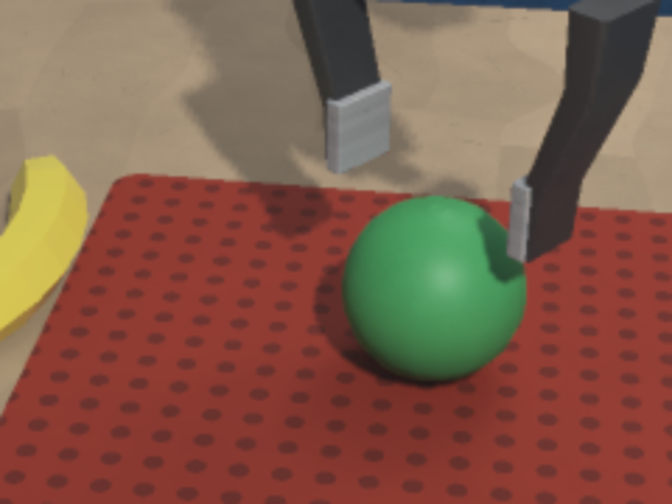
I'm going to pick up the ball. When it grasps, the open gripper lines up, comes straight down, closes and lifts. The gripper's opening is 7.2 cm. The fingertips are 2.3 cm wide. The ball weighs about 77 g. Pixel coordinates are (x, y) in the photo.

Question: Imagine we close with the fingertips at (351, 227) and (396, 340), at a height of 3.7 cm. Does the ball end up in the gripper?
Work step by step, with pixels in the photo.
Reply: Way in: clear.
The fingers overlap it by 2.4 cm from their tips.
Width at the pads: 5.6 cm
Once gripped, the pads press on it about 20° from head-on.
Weight: about 77 g
Center of mass: (433, 288), 2.0 cm horizontally from the middle of where it's gripped
The pads can hold that.
Answer: Yes
